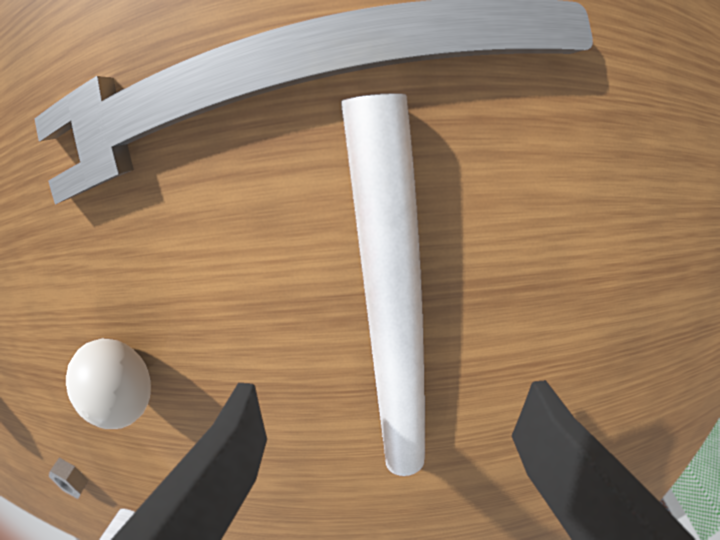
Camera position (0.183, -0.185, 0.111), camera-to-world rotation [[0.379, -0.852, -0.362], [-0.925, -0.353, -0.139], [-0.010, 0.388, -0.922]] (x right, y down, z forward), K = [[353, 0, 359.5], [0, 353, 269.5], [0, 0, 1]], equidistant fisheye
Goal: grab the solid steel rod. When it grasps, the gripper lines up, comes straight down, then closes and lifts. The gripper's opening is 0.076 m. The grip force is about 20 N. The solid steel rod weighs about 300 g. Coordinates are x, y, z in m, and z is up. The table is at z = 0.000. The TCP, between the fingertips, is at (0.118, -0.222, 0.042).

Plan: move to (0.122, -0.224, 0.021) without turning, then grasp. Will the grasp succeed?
No

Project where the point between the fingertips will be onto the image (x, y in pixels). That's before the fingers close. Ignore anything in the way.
(401, 365)

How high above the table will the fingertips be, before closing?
0.021 m

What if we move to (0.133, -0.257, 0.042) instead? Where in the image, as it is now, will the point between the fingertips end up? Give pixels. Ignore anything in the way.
(521, 410)

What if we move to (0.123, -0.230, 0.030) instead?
(423, 388)

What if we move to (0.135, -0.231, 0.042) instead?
(455, 387)

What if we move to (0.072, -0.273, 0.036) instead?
(456, 500)
